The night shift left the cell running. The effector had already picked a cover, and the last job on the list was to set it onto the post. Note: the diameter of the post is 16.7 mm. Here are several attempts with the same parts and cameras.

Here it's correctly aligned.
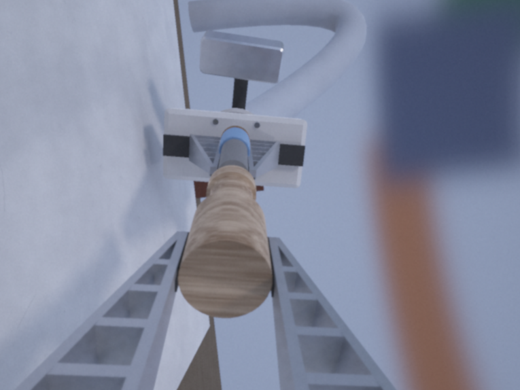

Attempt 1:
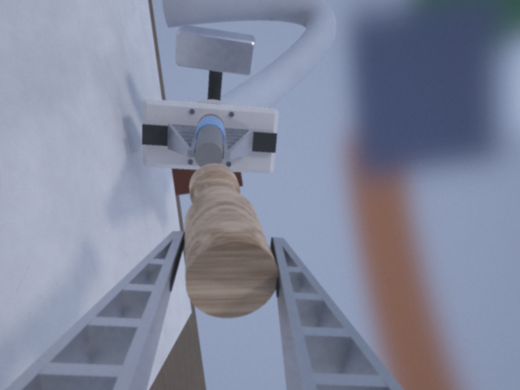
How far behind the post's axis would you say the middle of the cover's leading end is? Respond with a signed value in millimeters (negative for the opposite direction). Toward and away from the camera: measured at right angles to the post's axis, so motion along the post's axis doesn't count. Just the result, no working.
1.4
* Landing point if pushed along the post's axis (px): (214, 159)

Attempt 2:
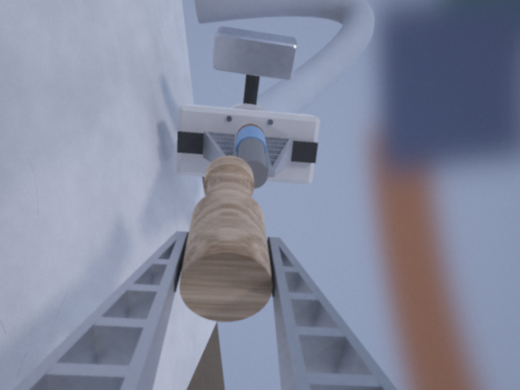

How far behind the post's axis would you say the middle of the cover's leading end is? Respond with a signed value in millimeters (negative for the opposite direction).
-6.9
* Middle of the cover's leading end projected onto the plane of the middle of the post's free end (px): (230, 162)

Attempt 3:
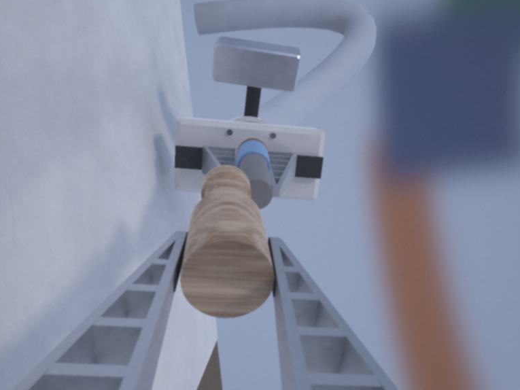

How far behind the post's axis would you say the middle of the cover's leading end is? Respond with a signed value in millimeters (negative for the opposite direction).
-4.4
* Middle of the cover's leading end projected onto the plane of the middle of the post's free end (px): (226, 186)

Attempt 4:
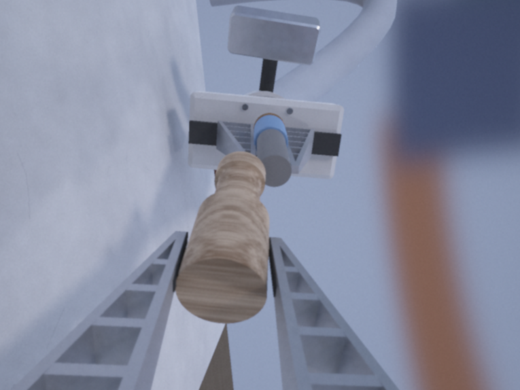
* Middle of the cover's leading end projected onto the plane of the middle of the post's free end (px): (241, 172)

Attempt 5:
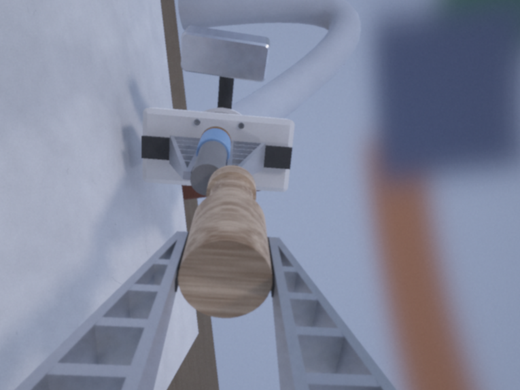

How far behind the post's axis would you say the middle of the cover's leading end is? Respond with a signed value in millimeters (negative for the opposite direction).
1.2
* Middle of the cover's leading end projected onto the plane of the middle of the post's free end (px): (232, 186)

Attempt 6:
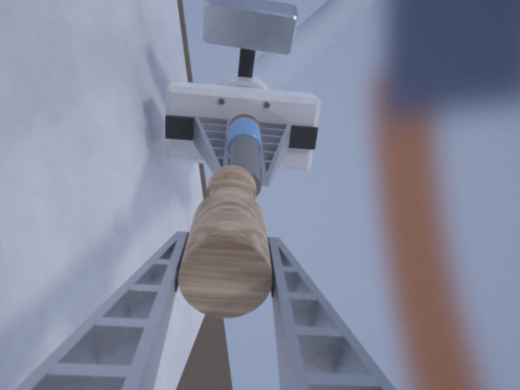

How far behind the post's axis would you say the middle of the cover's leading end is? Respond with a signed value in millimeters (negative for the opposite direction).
-0.6
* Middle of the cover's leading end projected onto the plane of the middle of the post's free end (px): (232, 185)

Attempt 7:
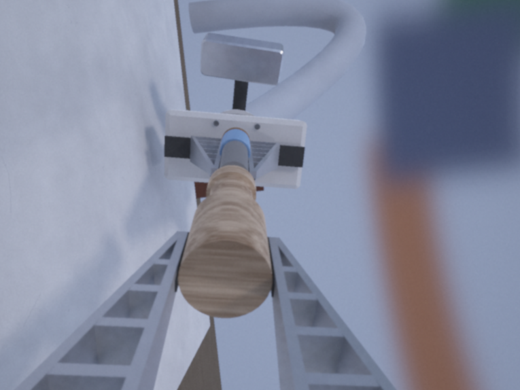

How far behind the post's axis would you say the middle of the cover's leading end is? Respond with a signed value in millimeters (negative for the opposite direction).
-1.9
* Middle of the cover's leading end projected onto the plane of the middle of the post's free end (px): (232, 172)
